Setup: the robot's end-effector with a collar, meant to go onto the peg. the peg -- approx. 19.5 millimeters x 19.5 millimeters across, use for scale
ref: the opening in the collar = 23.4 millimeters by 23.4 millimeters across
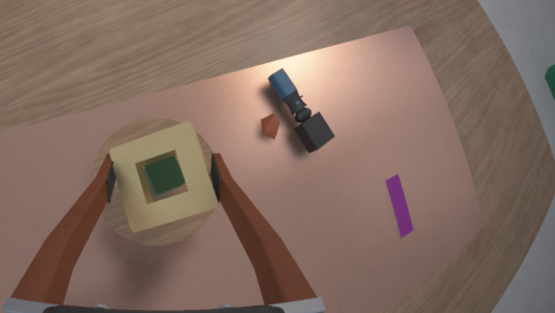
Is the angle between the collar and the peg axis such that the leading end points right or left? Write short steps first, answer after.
Leading end at (167, 178)
10 mm back along its center line: (163, 177)
If it were straight, that would be at (168, 177)
The difference has a component of 5.3 px left
At about 1.84 px/mm, that's 5.3 / 1.84 = 2.9 mm
Its rear end leans asin(2.9 / 10) = 17° that way, so its leading end points right
Answer: right

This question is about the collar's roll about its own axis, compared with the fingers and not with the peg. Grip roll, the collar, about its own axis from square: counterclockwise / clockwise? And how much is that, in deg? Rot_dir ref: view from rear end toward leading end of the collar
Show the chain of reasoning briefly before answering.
Across its leading end, its midline runs from (155, 139) to (179, 219)
Square in the fingers, that would run from (166, 137) to (167, 221)
So it's rolled about 17° counterclockwise
Answer: counterclockwise, 17 degrees

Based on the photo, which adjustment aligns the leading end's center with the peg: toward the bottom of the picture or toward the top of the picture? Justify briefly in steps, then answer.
Leading end at (167, 178), peg at (165, 173)
Gap along the axis ≈ 11.0 mm
Pushed straight on, it lands at (165, 180)
Its miss has a component of 6.7 px toward the bottom of the picture
Scale that way ≈ 1.63 px/mm
Offset = 6.7 / 1.63 = 4.1 mm
Answer: up

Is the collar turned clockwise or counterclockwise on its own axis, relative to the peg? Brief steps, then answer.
Across its leading end, its midline runs from (155, 139) to (179, 219)
Matched to the peg, that would run from (151, 141) to (184, 217)
So it's rolled about 6° clockwise
Answer: clockwise

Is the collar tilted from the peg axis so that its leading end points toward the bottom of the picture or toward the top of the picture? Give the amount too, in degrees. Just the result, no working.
up, 1 degree
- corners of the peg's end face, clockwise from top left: (144, 165), (173, 153), (186, 182), (156, 194)
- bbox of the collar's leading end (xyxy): [117, 125, 221, 231]
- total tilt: 17 degrees
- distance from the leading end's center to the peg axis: 4.1 mm
